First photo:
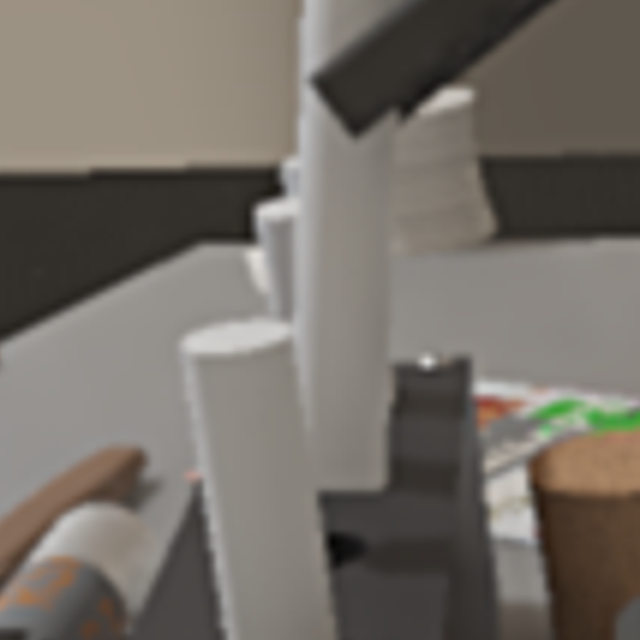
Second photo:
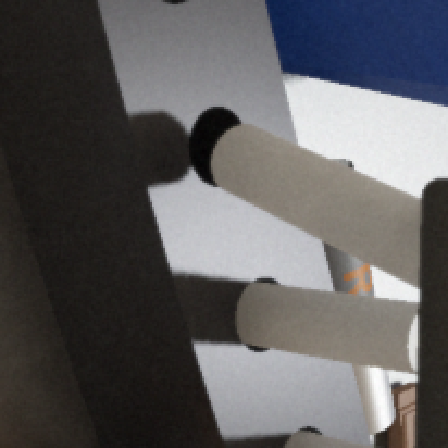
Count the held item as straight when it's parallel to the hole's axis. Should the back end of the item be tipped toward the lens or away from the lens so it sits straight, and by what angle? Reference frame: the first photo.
Toward the lens, 14°
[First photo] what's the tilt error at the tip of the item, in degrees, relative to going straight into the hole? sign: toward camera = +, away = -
+14°
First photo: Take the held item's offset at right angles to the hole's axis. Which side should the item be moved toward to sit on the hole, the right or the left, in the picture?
left
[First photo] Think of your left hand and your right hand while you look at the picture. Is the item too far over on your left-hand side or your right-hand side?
It's too far over on the right-hand side.
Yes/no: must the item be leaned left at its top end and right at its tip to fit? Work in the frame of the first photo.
yes
